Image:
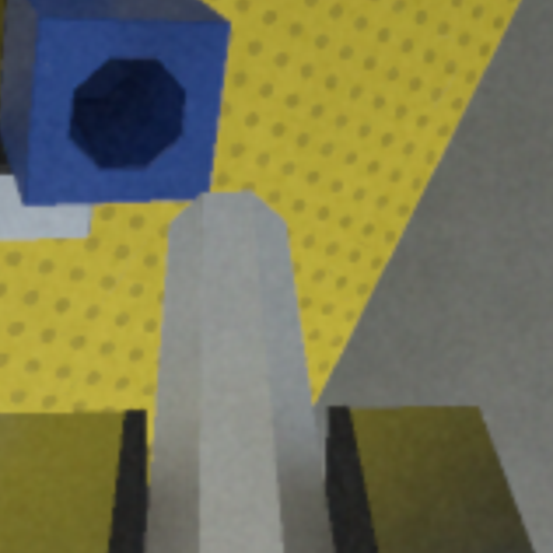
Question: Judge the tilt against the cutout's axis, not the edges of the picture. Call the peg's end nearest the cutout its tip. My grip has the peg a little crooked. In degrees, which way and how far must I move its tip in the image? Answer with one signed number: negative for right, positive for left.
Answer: 19°
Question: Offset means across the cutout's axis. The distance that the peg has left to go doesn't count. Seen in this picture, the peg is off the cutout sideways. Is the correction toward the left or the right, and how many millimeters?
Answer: Toward the left, 9.4 mm
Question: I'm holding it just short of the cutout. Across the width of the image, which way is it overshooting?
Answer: To the right.
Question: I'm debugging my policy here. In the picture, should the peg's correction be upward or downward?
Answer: Upward
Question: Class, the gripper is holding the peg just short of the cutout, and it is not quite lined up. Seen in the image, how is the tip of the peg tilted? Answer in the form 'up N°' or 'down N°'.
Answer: up 3°
